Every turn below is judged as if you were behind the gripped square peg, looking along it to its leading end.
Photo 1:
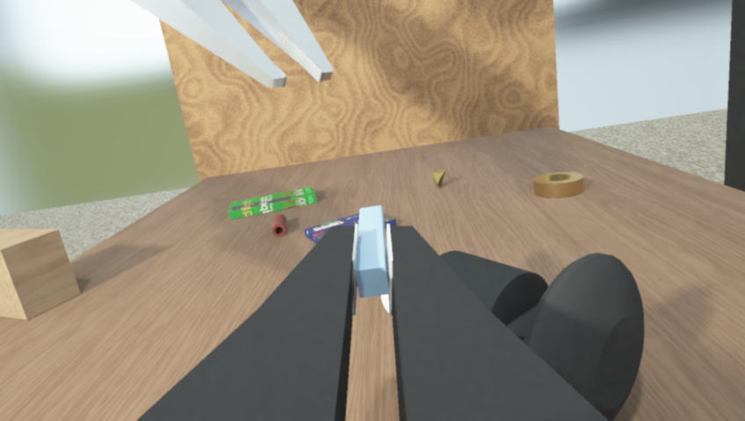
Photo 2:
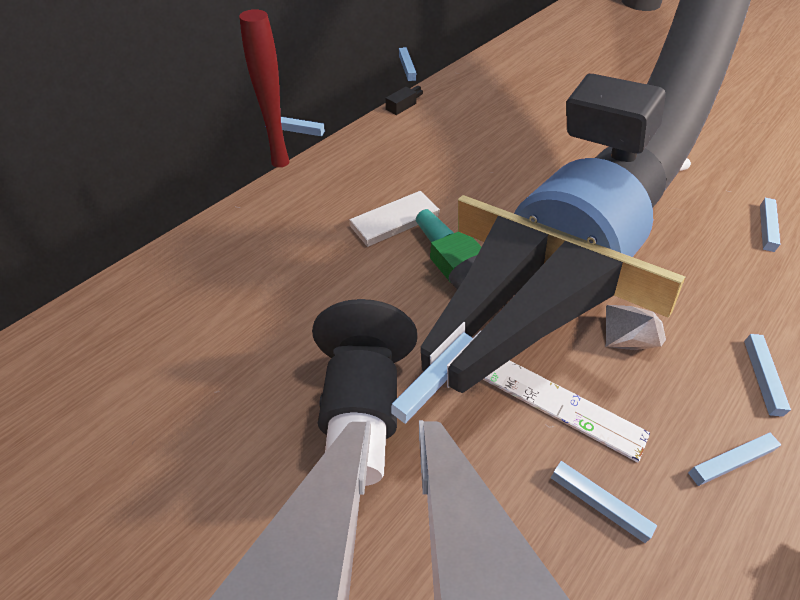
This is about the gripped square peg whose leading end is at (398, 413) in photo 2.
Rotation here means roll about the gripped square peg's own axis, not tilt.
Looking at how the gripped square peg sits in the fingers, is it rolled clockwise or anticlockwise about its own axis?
Anticlockwise
